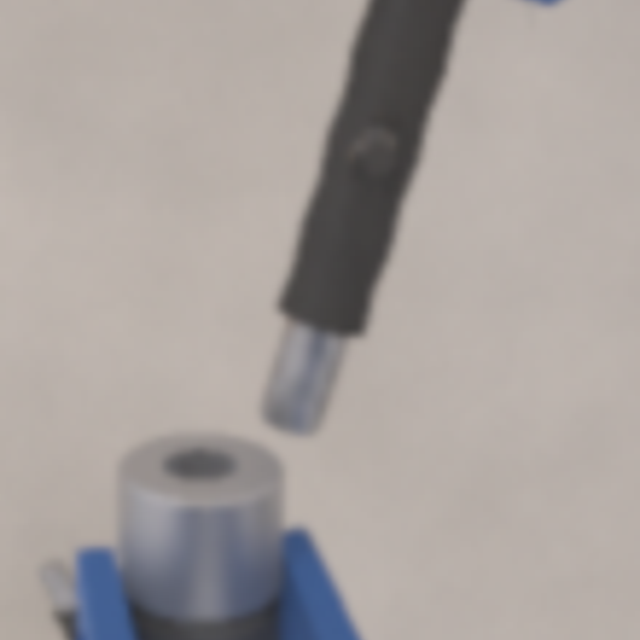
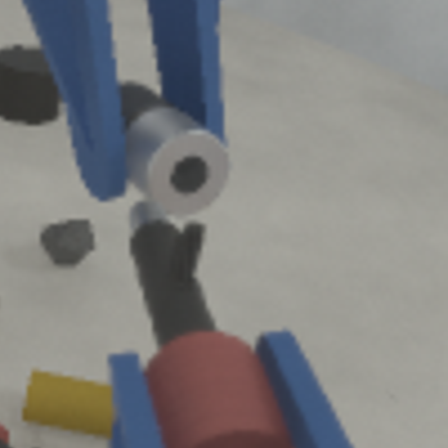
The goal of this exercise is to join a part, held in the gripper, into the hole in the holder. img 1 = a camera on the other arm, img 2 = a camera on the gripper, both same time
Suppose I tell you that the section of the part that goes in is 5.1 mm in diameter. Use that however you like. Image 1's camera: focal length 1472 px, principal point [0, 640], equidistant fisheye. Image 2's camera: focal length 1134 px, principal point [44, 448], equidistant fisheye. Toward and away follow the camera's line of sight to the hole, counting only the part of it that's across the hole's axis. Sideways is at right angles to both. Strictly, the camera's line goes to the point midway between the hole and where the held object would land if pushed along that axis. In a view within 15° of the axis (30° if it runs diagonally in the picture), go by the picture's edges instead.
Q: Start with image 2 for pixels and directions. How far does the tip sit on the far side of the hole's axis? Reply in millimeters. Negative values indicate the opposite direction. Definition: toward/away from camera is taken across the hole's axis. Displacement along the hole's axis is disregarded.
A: -2.0

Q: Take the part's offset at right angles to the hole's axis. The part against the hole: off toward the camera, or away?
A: toward the camera

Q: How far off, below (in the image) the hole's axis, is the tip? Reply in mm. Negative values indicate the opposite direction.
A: 7.9

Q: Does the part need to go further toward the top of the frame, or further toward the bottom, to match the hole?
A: Further toward the top

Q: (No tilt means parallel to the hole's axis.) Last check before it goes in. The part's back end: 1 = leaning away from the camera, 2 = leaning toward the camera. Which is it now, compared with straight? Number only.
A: 2
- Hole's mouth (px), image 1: [200, 464]
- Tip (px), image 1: [288, 423]
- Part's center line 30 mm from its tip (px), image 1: [402, 47]
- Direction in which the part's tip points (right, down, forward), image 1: [-0.21, 0.84, 0.50]
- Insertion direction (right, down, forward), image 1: [0.06, 0.85, 0.52]
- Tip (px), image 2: [146, 214]
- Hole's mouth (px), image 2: [189, 175]
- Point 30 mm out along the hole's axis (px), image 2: [304, 273]
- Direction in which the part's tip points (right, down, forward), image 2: [-0.08, -0.62, 0.78]
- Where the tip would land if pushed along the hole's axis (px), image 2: [141, 210]
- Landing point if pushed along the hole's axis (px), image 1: [287, 440]

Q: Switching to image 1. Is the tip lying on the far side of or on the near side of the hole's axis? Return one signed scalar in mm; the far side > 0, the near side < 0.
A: 4.8

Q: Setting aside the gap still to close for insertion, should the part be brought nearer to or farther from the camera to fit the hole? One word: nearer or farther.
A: nearer
